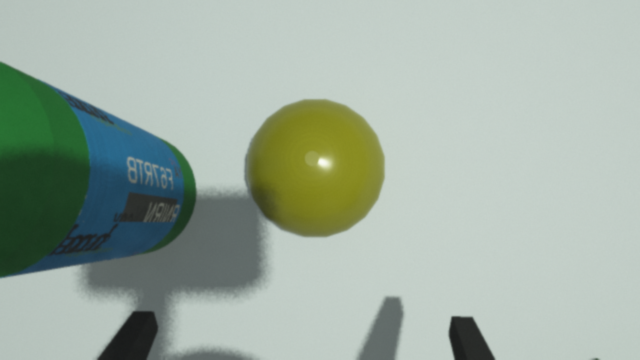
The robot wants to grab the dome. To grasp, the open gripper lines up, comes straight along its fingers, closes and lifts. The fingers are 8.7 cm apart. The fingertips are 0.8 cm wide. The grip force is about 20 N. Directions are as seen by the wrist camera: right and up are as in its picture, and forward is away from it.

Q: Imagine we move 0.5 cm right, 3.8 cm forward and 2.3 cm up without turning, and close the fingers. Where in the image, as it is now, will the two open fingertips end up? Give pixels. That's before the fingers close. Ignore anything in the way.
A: (206, 229) and (433, 231)

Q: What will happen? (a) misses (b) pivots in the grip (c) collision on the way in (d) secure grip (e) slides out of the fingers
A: e
